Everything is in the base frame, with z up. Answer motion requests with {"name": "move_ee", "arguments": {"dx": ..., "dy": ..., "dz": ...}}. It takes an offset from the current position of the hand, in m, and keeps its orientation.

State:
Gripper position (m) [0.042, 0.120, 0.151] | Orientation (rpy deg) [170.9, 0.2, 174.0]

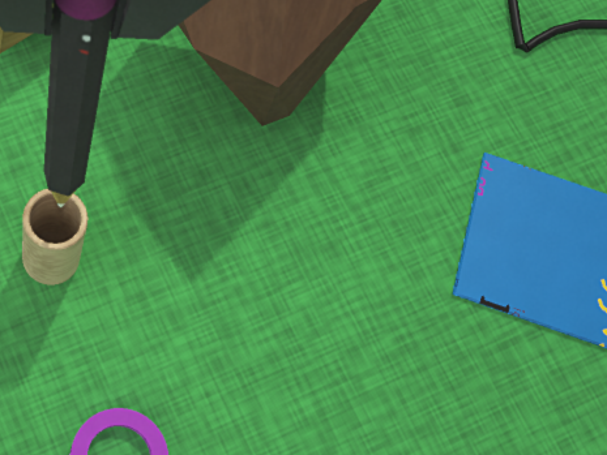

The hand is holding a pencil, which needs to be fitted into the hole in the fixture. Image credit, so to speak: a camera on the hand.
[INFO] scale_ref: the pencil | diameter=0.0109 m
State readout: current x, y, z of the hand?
[0.042, 0.120, 0.151]
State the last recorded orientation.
[170.9, 0.2, 174.0]
